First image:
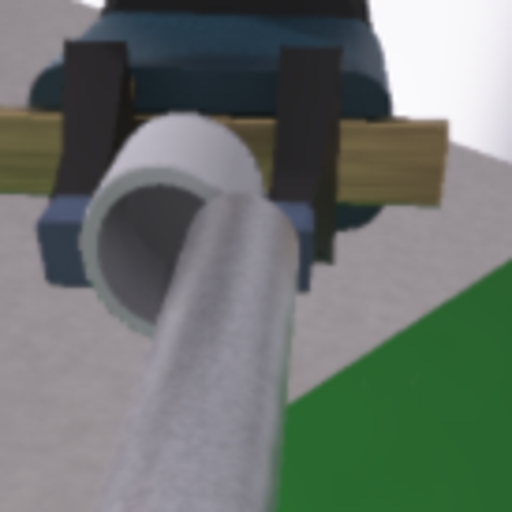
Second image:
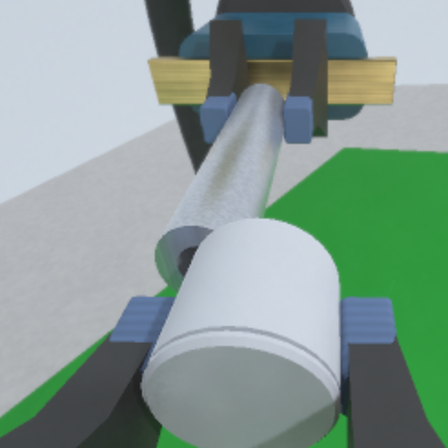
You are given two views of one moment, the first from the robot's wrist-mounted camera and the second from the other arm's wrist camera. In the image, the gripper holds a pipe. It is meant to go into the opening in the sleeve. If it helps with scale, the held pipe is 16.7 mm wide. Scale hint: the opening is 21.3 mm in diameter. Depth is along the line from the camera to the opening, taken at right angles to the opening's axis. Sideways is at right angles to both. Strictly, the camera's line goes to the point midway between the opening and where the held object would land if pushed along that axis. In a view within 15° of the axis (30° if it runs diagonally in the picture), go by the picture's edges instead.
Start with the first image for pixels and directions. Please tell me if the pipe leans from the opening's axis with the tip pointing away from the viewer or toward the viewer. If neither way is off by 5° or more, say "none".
none

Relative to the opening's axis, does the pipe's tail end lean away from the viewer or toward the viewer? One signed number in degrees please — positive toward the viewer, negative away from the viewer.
0
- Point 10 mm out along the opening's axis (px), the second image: x=272, y=254
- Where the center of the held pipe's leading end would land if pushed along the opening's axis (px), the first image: x=244, y=248
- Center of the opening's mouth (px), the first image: x=167, y=260

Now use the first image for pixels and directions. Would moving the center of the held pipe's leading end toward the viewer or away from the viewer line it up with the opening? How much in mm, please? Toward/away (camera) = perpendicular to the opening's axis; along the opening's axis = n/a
Away, 6 mm

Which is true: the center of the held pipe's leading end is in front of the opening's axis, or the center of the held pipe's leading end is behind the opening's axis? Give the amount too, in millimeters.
In front, 6 mm
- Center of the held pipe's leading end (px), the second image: x=202, y=267
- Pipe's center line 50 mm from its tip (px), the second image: x=244, y=159
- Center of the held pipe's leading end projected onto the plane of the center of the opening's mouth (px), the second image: x=199, y=274
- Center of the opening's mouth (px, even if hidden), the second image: x=266, y=284
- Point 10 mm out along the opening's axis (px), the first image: x=157, y=287
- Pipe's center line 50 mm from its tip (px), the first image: x=204, y=434

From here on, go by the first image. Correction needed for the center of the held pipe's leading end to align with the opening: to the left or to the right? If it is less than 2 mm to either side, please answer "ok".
Left

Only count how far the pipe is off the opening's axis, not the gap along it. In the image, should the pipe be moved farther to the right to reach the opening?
No
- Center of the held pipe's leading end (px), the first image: x=242, y=253

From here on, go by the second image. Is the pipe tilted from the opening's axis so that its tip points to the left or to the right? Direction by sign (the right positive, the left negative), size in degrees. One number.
0

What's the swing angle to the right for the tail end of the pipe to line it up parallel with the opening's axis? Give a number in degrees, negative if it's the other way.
0
